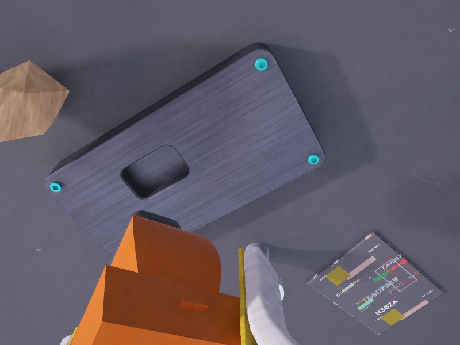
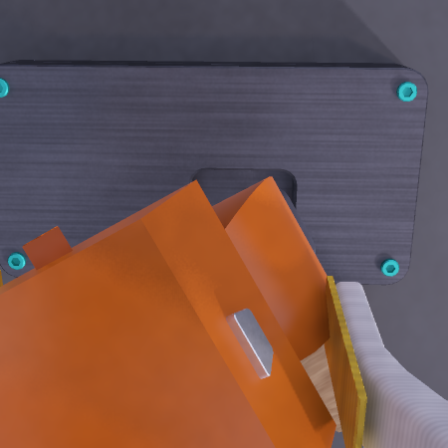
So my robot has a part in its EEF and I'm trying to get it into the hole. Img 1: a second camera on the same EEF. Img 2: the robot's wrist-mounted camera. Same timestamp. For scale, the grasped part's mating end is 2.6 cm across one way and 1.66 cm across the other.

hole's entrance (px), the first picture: [155, 173]
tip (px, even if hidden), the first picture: [143, 248]
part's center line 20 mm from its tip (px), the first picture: [147, 285]
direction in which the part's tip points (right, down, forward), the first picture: [-0.27, -0.33, 0.91]
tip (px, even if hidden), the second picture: [243, 245]
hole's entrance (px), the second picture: [242, 202]
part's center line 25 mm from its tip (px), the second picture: [200, 297]
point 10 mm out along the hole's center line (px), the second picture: [242, 214]
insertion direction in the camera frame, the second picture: [0.03, -0.32, 0.95]
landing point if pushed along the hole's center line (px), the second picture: [243, 185]
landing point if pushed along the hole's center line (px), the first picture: [161, 181]

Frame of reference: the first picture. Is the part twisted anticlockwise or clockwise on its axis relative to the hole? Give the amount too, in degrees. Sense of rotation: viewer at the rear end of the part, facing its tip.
32° anticlockwise

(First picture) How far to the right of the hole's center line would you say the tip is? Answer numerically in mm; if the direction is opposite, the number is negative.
3

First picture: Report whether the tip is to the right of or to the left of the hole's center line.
right

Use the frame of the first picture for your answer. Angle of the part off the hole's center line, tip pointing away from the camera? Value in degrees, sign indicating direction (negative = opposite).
12

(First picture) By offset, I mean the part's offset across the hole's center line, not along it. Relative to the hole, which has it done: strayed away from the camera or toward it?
away

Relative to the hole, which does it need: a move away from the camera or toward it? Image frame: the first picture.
toward

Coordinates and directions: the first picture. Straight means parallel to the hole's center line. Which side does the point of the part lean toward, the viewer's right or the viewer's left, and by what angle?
The viewer's left, 10°

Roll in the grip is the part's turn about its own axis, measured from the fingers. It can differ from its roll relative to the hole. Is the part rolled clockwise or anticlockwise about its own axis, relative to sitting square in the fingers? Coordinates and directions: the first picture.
anticlockwise

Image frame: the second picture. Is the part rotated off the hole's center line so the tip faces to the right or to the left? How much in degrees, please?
16° right

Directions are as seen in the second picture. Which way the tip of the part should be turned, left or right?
It should be turned to the left.

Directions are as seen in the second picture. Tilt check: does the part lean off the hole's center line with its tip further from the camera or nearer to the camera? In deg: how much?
0°
